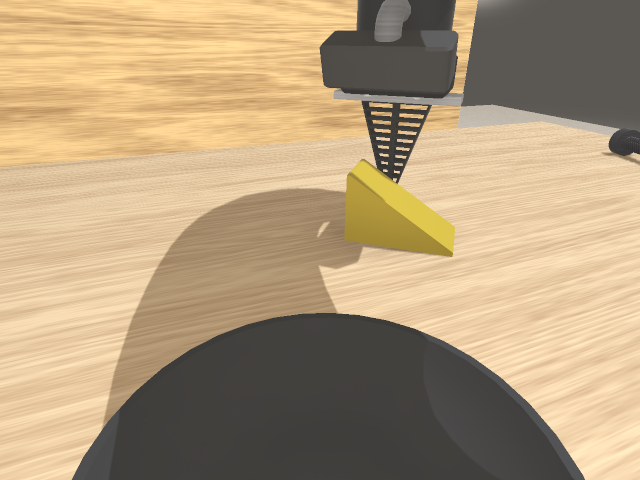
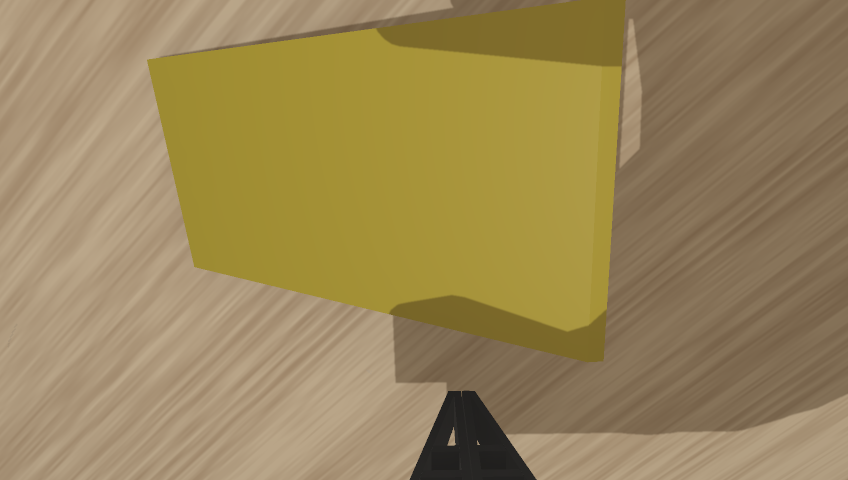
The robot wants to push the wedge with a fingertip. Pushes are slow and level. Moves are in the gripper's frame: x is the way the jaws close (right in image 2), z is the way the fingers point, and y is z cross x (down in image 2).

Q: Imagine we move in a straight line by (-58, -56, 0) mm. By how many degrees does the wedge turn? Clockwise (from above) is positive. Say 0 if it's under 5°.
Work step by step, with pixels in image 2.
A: The push goes from (461, 406) to (154, 156).
In image 2, it goes mostly left.
The center of mass is at (400, 167). Projected to the push's height, it's at (402, 159).
The push's line passes below the center of mass.
Pushing left, below the center of mass, turns it clockwise.
Answer: 28
